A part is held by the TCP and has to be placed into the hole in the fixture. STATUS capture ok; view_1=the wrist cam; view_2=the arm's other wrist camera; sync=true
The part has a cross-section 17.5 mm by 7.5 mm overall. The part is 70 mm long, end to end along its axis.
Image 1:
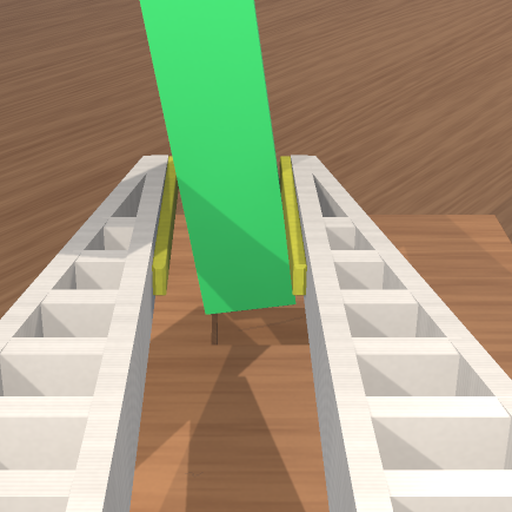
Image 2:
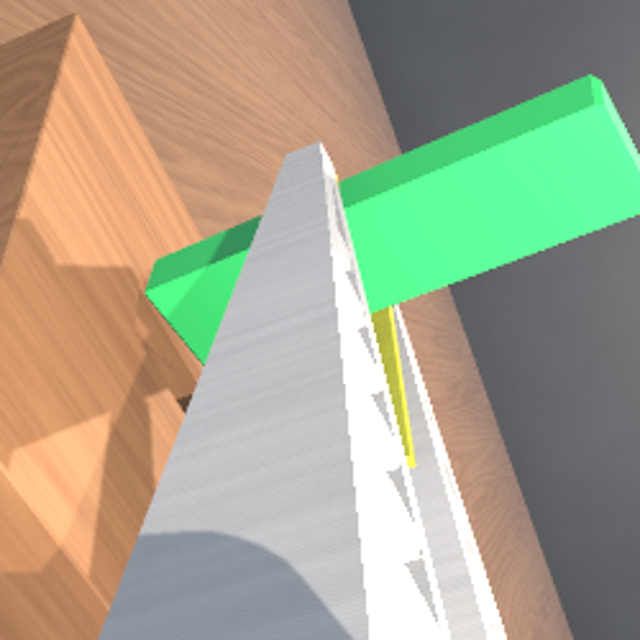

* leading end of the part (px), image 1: (250, 299)
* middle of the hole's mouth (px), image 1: (275, 322)
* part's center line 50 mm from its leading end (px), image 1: (212, 77)
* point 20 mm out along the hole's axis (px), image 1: (277, 230)
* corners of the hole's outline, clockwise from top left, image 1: (217, 303), (330, 303), (337, 341), (216, 341)
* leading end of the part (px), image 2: (178, 318)
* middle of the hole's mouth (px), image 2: (174, 362)
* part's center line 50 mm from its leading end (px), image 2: (482, 197)
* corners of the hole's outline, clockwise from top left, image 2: (143, 282), (207, 388), (205, 442), (137, 333)
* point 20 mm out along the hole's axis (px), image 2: (297, 318)
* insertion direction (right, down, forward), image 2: [-0.92, 0.34, 0.21]
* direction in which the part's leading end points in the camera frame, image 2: [-0.84, 0.35, 0.42]
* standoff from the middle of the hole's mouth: 2.7 mm
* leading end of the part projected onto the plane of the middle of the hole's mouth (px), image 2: (162, 324)
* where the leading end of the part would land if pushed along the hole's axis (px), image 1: (250, 311)

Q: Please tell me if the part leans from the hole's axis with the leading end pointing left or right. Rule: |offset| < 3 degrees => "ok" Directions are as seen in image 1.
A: right

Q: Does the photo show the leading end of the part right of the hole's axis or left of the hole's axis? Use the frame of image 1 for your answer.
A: left

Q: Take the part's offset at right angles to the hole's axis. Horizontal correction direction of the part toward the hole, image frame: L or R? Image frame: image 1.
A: R

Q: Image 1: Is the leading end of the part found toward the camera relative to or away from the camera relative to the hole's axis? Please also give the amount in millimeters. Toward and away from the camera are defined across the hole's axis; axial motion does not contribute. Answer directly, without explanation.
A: away, 3.5 mm

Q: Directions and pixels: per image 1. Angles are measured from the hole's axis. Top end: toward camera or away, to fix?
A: away

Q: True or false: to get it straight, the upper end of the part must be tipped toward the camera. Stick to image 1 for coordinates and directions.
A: False
